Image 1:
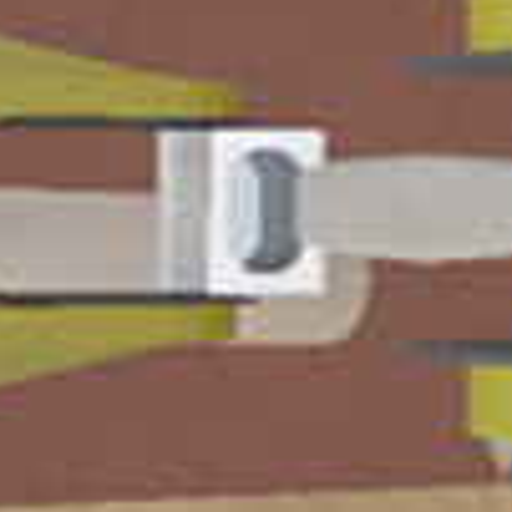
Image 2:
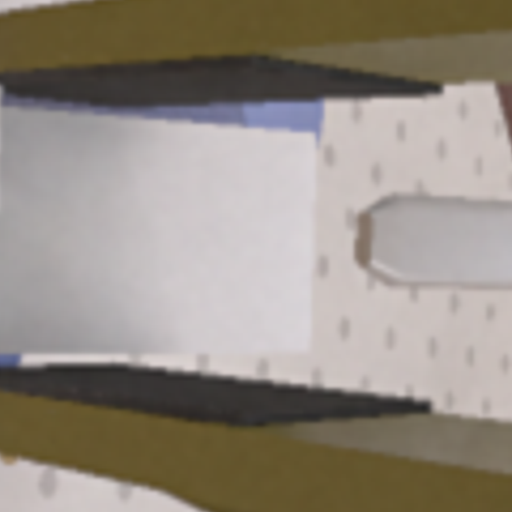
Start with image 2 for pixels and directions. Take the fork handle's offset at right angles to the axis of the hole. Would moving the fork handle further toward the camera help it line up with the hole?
Yes
